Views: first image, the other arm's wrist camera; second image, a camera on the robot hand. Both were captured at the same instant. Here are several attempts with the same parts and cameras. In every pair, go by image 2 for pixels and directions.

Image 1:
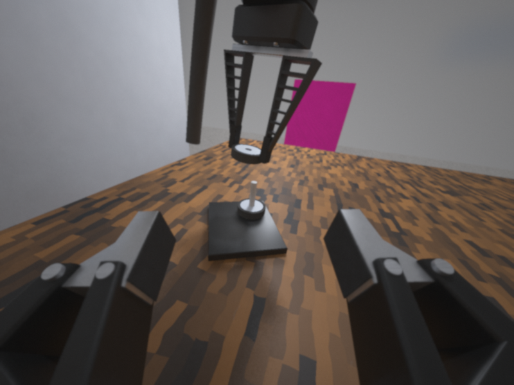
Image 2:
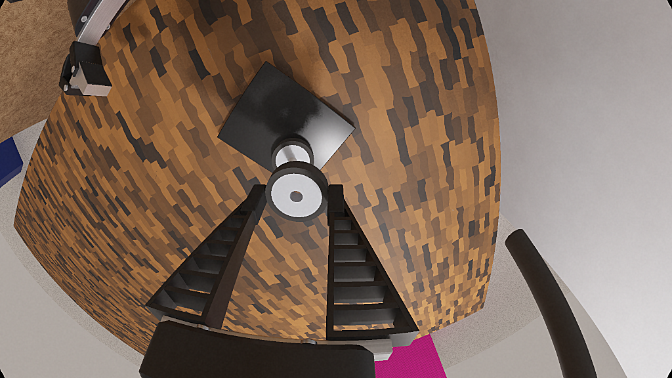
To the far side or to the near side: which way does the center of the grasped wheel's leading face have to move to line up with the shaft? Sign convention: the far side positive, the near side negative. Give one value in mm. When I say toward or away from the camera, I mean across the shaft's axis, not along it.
+10.1
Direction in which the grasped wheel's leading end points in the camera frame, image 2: [0.01, -0.51, 0.86]

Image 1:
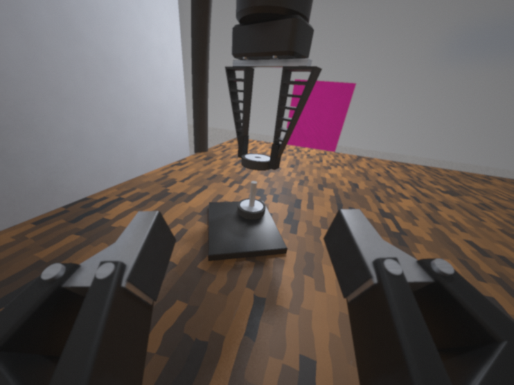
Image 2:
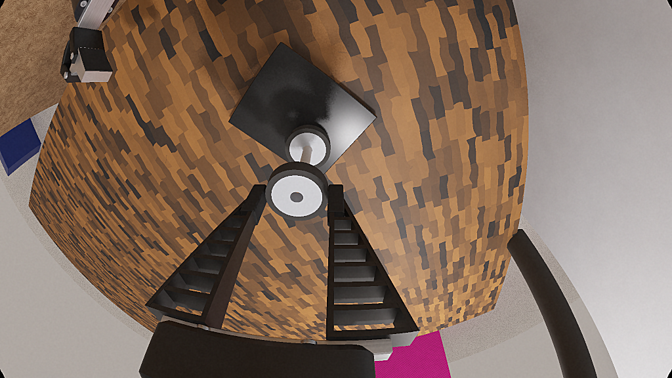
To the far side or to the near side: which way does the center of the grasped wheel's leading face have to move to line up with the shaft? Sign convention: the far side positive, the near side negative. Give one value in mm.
-1.1
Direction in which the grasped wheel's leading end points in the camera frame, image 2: [-0.04, -0.58, 0.82]

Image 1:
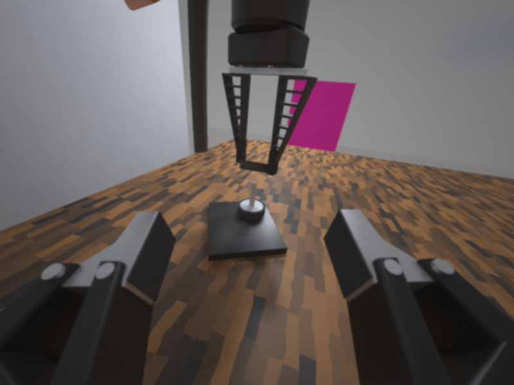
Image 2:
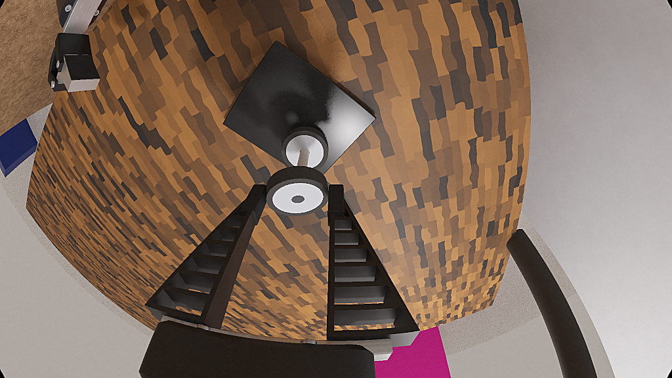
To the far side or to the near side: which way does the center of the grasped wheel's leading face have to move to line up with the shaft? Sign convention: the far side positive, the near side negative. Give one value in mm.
+1.4
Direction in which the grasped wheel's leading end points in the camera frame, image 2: [-0.17, -0.78, 0.60]
